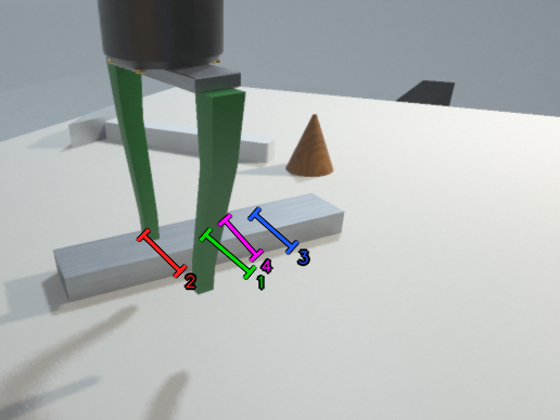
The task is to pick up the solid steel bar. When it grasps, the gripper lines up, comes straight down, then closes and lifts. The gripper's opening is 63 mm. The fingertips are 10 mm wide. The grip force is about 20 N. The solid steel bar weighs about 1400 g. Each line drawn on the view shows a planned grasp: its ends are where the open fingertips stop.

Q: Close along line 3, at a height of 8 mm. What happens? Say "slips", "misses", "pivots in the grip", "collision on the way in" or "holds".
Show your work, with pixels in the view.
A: Open fingertips: (254, 213) and (292, 247)
Way in: clear.
The fingers overlap it by 11 mm from their tips.
Width at the pads: 43 mm
Once gripped, the pads press on it head-on.
Weight: about 1400 g
Center of mass: (206, 240), 55 mm horizontally from the middle of where it's gripped
That's more twist than the pads can resist.
Answer: pivots in the grip
